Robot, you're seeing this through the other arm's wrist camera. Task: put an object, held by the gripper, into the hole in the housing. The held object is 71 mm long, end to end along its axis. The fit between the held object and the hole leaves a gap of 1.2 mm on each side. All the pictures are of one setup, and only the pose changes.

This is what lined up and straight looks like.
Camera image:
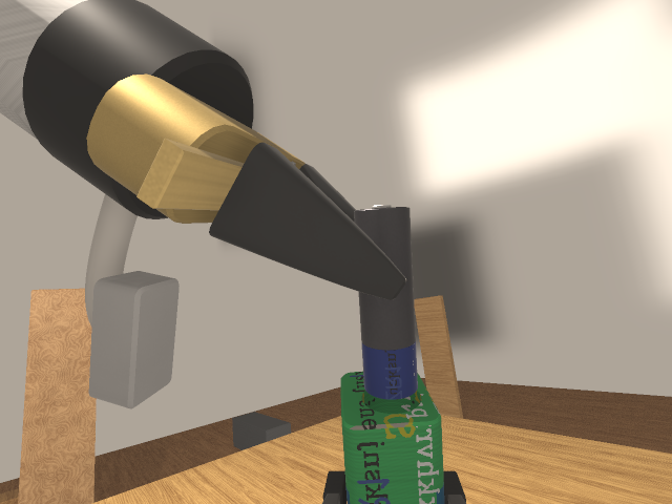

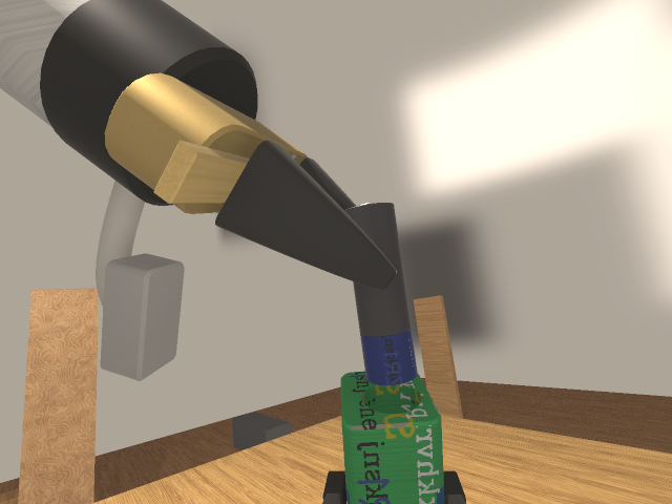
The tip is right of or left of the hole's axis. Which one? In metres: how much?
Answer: right, 0.0006 m
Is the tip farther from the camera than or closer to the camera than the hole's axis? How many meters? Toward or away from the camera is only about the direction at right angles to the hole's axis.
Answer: farther, 0.0049 m
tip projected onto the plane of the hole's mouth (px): (392, 390)
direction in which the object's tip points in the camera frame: [0.13, 0.99, -0.03]

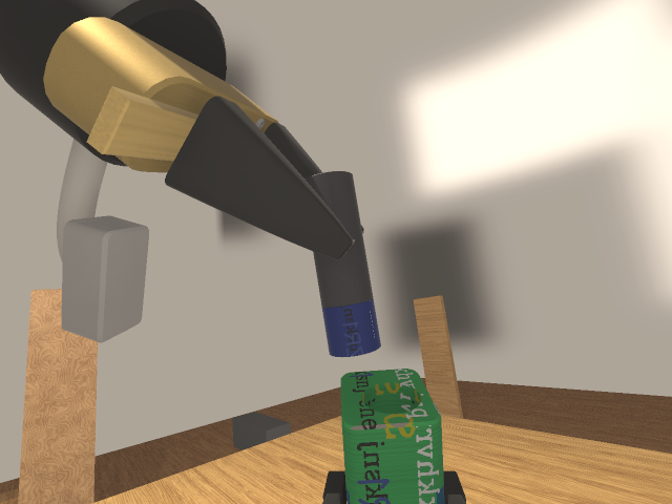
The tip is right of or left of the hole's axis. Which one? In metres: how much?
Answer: left, 0.0132 m
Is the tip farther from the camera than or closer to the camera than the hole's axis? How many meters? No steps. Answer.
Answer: farther, 0.0013 m
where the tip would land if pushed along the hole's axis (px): (358, 396)
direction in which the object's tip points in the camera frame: [0.16, 0.99, -0.05]

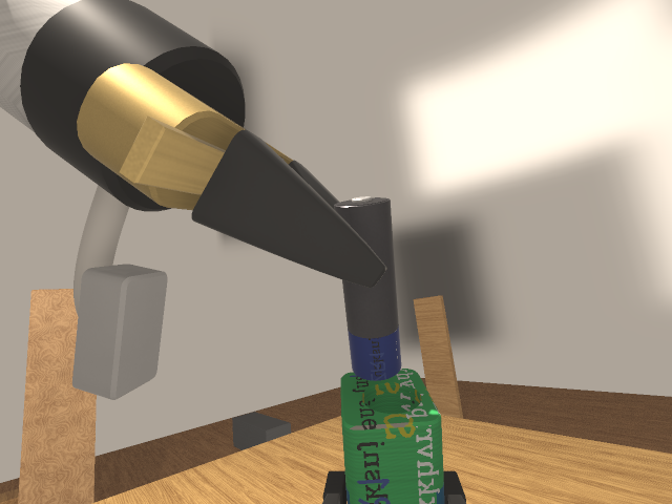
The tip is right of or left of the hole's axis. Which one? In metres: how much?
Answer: left, 0.0053 m
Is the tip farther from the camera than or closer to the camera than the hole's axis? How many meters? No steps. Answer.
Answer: farther, 0.0097 m
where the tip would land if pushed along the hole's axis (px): (377, 385)
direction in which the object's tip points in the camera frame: [0.11, 0.96, 0.26]

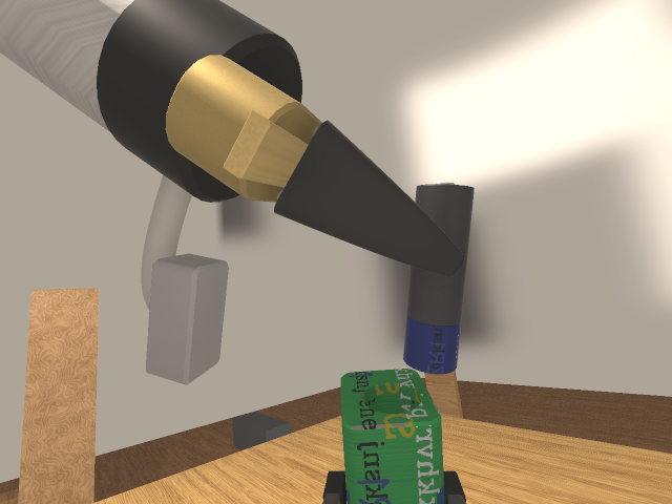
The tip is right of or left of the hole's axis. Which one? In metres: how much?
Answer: right, 0.0156 m
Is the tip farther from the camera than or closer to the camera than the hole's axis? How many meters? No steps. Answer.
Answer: farther, 0.0063 m
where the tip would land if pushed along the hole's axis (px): (430, 390)
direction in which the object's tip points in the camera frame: [-0.05, 0.99, 0.12]
